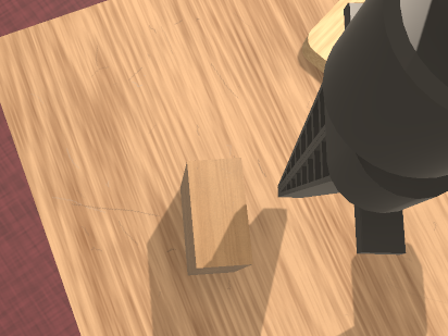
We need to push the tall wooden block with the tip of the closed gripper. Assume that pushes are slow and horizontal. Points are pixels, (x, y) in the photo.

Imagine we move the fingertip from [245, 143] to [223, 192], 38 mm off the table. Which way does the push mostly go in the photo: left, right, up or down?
down

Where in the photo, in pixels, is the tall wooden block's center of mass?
[212, 221]

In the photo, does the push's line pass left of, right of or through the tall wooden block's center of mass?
Through it

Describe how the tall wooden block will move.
It slides along with almost no turn.
